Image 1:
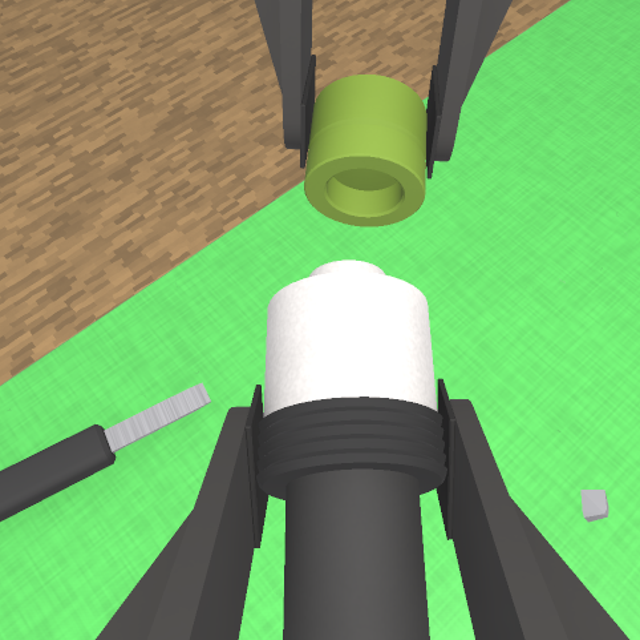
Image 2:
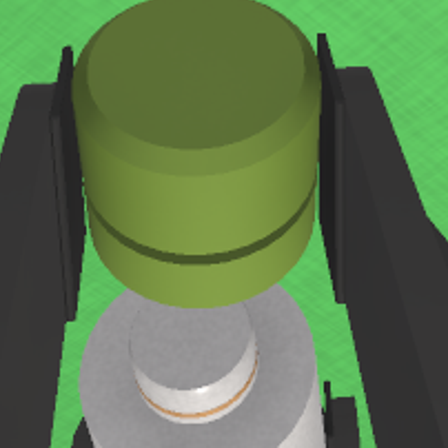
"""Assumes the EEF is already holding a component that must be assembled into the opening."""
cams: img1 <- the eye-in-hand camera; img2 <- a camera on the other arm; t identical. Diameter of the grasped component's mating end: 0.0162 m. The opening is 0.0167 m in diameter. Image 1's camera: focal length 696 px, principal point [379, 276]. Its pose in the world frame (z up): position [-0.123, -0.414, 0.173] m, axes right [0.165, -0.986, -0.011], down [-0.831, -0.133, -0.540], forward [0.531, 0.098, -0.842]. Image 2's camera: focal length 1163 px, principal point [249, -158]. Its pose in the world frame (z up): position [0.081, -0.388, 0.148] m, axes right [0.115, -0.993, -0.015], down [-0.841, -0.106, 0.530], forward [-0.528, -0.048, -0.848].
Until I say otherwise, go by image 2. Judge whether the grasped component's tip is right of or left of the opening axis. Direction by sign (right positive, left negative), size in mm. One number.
-2.2

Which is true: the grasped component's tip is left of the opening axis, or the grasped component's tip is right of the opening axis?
Left

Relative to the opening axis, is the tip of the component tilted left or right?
Left

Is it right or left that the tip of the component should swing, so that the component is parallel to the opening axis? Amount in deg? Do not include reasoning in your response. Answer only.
5° right

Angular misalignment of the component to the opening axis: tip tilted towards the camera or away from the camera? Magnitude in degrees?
0°

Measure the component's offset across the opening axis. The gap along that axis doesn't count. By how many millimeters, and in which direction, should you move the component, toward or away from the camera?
1.5 mm away from the camera

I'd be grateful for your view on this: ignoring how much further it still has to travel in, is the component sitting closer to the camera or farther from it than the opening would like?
closer
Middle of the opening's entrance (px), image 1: [364, 194]
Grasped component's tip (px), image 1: [347, 279]
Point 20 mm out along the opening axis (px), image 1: [358, 274]
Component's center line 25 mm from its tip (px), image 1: [350, 400]
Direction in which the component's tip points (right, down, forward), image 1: [-0.04, -0.87, 0.49]
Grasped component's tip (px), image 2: [190, 332]
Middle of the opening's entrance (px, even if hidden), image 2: [202, 209]
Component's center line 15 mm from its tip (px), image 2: [204, 396]
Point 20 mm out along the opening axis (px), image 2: [206, 309]
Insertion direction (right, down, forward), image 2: [0.00, -0.82, -0.57]
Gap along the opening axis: 22.4 mm
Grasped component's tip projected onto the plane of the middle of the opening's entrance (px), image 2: [183, 220]
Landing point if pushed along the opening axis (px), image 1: [354, 189]

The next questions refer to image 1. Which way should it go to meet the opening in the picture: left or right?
Right

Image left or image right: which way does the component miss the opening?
Image left
